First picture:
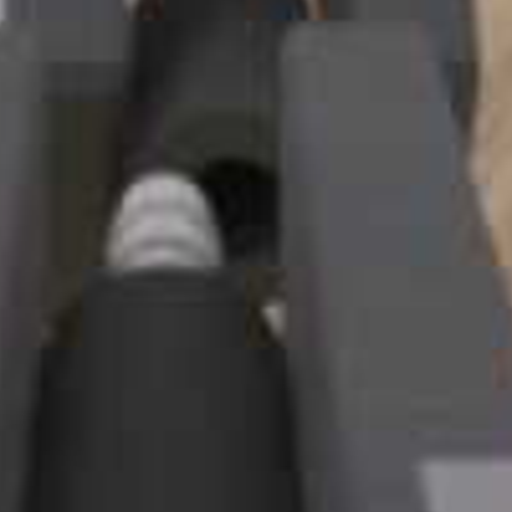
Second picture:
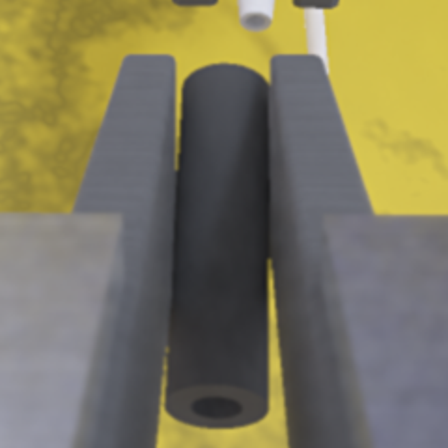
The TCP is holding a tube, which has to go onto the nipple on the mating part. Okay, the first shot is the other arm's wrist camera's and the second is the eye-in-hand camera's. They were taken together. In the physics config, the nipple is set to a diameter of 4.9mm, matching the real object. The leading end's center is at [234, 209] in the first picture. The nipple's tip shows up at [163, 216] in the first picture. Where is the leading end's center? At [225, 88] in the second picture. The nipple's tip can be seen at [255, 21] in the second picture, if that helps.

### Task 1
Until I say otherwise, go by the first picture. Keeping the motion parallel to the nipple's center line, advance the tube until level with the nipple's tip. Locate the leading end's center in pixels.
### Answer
[238, 259]

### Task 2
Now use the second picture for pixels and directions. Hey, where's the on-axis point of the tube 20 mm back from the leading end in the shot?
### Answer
[221, 235]

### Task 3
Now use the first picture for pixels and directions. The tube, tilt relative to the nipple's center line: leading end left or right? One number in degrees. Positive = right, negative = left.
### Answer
0

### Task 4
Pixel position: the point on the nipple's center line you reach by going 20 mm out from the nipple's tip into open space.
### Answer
[163, 112]

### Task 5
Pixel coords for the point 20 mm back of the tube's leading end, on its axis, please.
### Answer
[227, 104]

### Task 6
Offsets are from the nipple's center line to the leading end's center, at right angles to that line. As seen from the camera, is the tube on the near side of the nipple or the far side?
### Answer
far

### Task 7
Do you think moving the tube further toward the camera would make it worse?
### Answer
No

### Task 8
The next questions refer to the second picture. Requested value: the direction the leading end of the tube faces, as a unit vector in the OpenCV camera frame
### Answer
[0.04, -0.77, 0.63]

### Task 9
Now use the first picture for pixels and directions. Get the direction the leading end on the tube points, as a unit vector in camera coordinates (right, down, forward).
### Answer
[0.00, 0.21, -0.98]

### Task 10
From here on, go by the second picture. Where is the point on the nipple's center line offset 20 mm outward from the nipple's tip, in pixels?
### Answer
[253, 161]

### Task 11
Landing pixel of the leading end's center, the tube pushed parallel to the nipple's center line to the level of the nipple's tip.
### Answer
[227, 31]
